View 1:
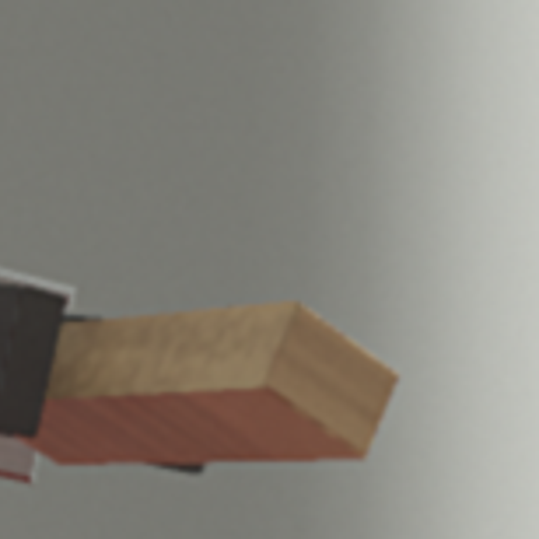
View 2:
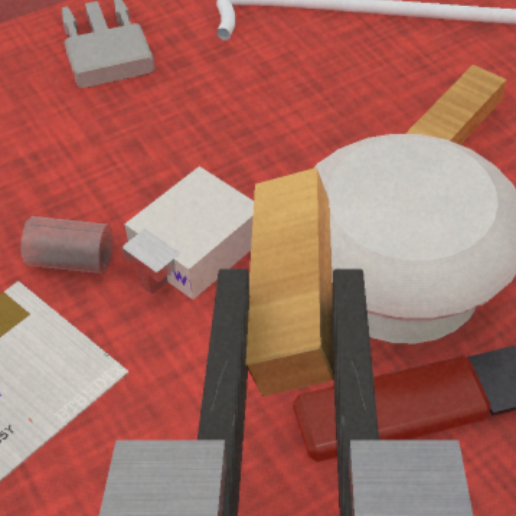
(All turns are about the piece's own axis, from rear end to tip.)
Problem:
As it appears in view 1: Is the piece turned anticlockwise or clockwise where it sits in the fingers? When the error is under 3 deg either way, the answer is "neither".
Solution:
clockwise
